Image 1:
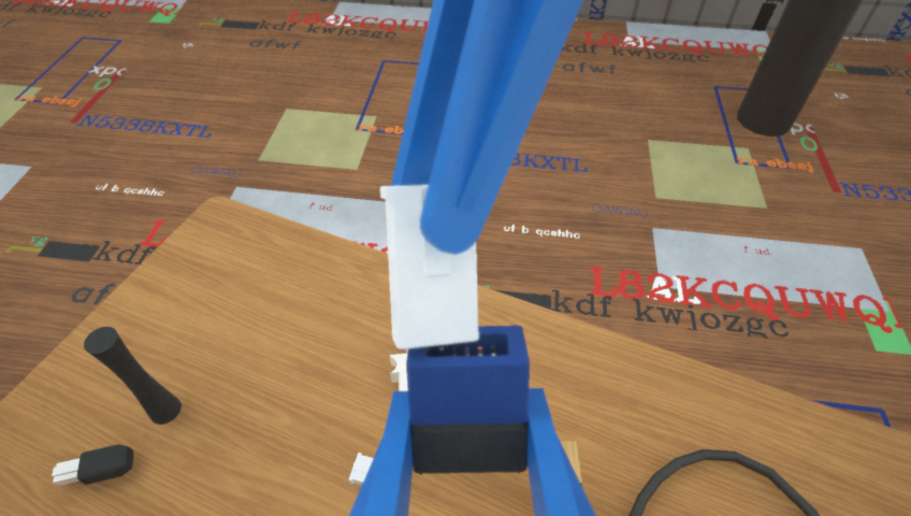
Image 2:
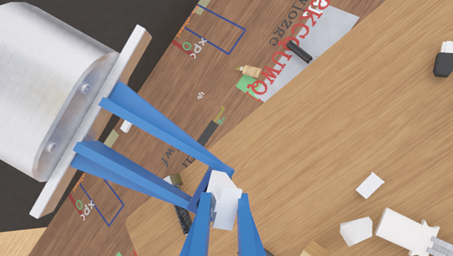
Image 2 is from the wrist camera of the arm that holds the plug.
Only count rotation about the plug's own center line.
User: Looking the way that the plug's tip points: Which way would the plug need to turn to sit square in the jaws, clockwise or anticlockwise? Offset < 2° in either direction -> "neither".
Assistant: Anticlockwise

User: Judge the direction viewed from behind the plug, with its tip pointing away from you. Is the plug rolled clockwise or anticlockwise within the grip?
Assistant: Clockwise

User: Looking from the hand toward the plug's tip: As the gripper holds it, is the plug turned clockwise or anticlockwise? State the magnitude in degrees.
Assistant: 13° clockwise

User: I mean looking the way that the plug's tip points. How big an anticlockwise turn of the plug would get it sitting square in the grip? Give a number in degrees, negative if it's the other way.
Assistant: 13
